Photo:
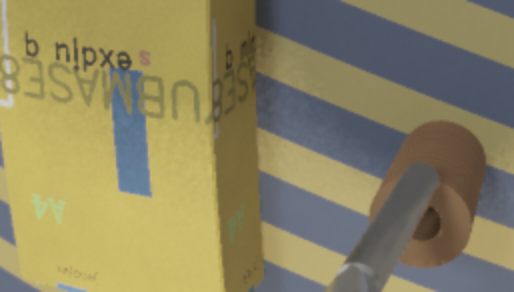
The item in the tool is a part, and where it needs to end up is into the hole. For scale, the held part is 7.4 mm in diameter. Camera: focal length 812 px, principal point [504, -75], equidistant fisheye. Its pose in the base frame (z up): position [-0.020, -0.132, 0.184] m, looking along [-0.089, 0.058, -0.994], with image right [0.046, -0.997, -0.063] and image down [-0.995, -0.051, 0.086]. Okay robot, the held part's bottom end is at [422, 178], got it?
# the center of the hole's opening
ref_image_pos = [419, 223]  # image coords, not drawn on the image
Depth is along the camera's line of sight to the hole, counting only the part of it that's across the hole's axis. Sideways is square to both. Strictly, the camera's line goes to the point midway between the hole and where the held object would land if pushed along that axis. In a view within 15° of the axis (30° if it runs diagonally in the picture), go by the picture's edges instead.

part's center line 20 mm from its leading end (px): [395, 223]
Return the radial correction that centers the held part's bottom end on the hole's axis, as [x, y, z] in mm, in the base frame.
[-10.3, 0.5, 0.0]
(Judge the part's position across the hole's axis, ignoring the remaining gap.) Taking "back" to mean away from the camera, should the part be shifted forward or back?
back
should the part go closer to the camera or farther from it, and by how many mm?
farther from the camera, 10.0 mm
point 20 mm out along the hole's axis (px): [401, 270]
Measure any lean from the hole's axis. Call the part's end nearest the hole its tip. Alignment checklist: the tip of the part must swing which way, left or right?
left
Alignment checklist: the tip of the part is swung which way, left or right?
right
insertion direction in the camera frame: [0.06, -0.09, 0.99]
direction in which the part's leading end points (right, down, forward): [0.15, -0.11, 0.98]
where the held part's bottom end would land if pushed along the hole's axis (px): [422, 177]
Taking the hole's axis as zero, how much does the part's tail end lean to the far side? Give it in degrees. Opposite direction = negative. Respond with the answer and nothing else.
3
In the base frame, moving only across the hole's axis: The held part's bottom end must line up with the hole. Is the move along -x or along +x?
-x
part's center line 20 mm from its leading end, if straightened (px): [404, 221]
